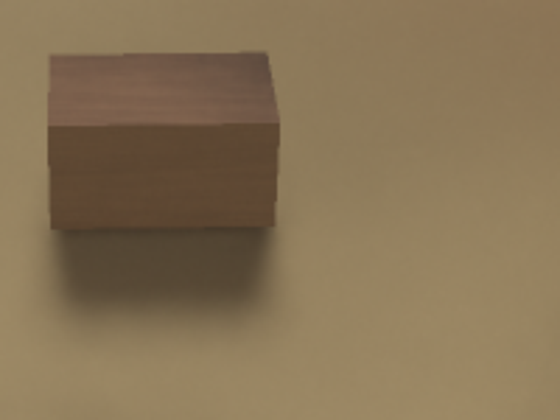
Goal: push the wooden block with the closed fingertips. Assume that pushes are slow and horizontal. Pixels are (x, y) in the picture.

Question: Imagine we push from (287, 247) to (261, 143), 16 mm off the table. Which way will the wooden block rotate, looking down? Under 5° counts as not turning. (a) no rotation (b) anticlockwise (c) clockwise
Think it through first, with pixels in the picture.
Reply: In the picture, it goes mostly up.
The center of mass is at (160, 139). Projected to the push's height, it's at (160, 128).
The push's line passes right of the center of mass.
Pushing up, right of the center of mass, turns it counterclockwise.
Answer: b
